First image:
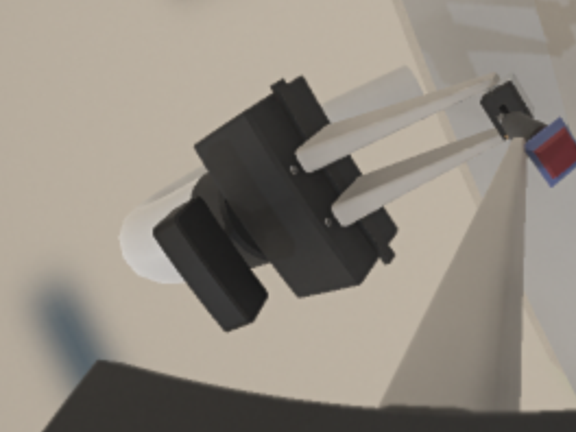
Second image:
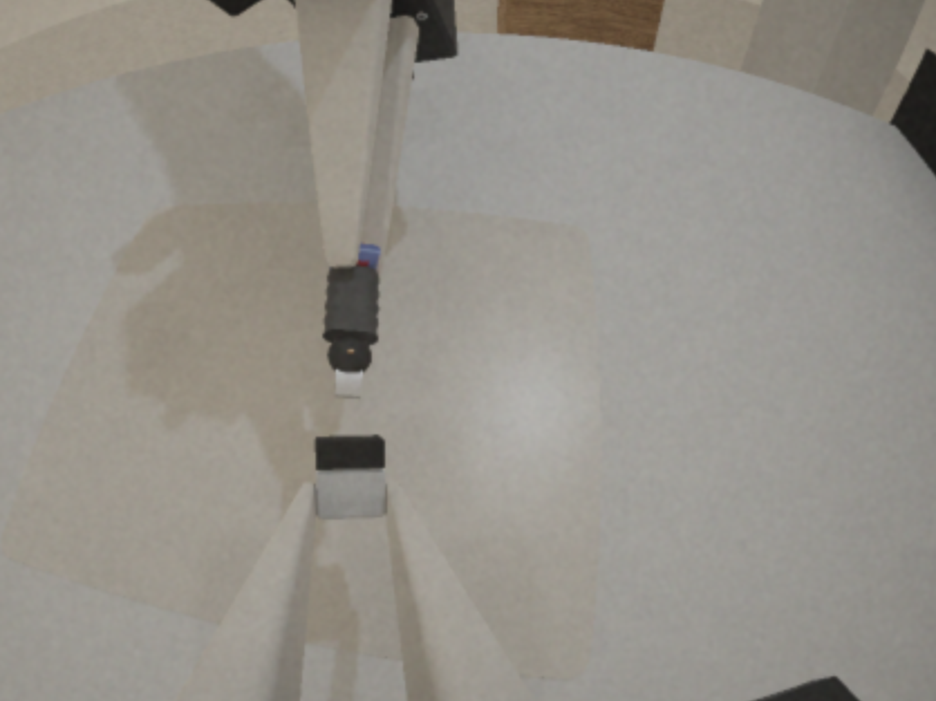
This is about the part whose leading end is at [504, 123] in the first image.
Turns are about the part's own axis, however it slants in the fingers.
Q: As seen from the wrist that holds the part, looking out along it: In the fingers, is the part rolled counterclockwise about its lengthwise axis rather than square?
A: yes

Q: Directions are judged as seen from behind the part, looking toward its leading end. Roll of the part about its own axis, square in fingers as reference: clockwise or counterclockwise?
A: counterclockwise

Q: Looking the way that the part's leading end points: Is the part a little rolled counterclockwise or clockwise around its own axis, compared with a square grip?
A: counterclockwise
